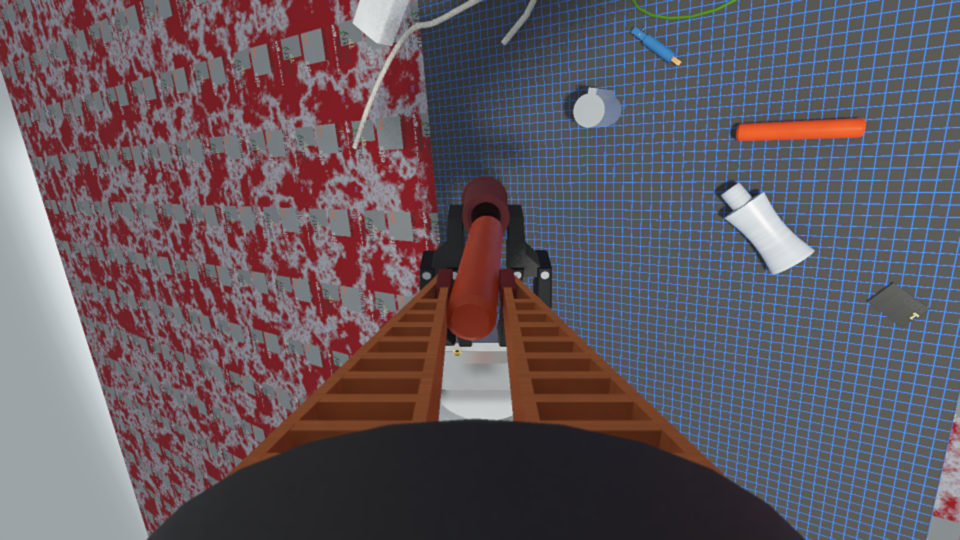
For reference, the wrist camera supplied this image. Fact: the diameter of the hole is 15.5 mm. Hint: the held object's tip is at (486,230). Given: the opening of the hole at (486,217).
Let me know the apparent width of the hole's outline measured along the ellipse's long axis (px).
31 px

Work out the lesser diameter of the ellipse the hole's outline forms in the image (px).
29 px

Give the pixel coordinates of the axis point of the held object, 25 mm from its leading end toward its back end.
(483,248)

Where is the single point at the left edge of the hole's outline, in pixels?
(470,219)

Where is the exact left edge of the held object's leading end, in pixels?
(475,231)

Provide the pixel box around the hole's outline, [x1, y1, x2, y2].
[470, 203, 501, 232]

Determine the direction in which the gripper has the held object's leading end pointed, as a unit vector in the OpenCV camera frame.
[0.08, -0.36, 0.93]

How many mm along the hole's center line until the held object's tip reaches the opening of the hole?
21 mm

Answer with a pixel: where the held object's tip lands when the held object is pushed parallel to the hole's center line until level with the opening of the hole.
(486,218)

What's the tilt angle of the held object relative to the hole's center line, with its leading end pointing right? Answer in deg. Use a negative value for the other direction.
4

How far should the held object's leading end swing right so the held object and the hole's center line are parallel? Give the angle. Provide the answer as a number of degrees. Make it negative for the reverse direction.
-4

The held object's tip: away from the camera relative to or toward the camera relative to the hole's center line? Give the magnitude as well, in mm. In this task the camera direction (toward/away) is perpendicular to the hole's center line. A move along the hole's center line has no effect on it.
0 mm
